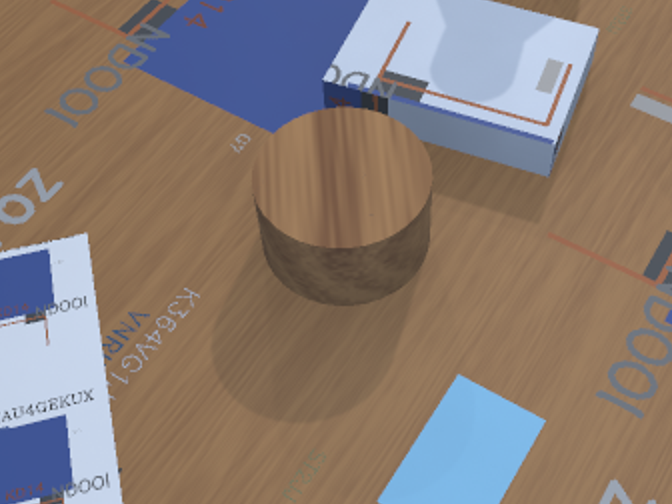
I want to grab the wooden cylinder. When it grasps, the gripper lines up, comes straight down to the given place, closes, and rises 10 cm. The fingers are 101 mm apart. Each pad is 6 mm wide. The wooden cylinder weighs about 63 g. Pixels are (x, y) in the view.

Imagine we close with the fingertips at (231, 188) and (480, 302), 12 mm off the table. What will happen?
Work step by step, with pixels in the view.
Way in: clear.
The fingers overlap it by 23 mm from their tips.
Width at the pads: 59 mm
Once gripped, the pads press on it about 15° from head-on.
Weight: about 63 g
Center of mass: (344, 205), 10 mm horizontally from the middle of where it's gripped
The pads can hold that.
Answer: It's held firmly, and lifts cleanly.
